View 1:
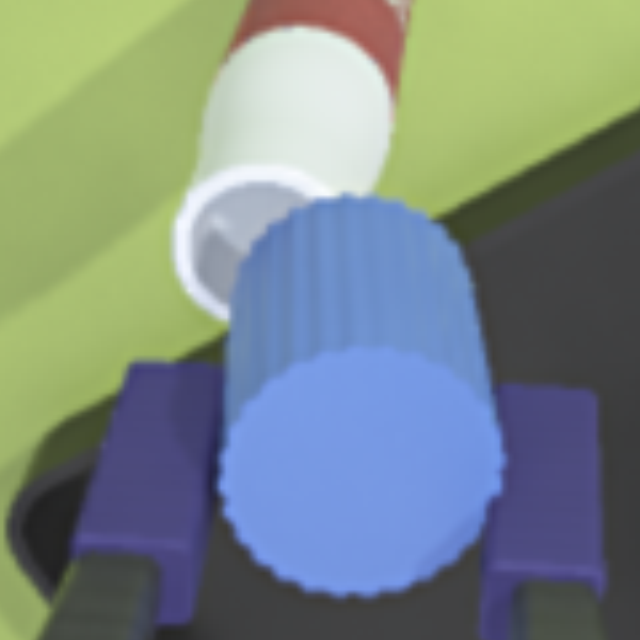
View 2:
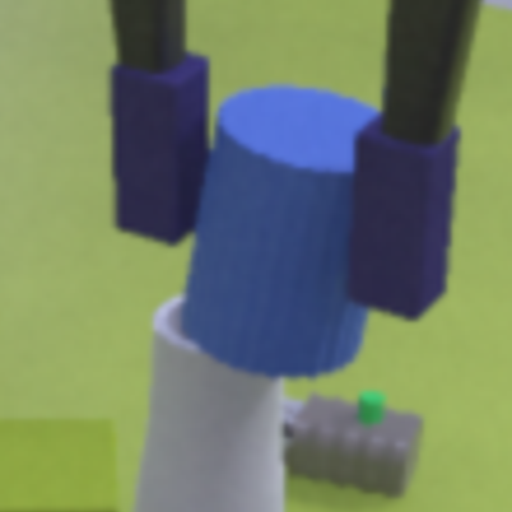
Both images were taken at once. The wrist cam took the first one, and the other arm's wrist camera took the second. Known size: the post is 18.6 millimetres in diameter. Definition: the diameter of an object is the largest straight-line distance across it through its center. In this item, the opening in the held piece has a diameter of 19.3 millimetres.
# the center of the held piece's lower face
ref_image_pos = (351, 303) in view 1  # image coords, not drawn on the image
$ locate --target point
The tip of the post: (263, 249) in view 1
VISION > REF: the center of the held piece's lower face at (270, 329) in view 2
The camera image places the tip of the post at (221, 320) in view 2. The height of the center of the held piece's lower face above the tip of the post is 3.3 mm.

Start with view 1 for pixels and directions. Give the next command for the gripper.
Tilt the held piece's rear end 6° left, pivoting on its leading end. Shift the held piece 10.0 mm left and 2.1 mm toward the camera. Then guide it straight on.

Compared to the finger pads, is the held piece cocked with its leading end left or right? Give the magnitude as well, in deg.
left, 7°

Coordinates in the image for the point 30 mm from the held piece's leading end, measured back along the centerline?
(362, 472)

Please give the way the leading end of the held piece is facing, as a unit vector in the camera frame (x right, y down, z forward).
[-0.12, -0.27, 0.96]

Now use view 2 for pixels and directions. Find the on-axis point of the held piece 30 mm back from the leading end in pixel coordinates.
(314, 128)

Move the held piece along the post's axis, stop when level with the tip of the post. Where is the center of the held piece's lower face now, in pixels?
(268, 350)

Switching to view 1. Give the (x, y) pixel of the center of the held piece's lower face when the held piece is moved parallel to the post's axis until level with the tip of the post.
(354, 287)

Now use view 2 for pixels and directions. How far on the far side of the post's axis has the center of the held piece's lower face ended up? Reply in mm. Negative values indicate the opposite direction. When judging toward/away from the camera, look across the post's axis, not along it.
-7.7

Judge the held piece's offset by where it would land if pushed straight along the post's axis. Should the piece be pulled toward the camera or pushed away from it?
pushed
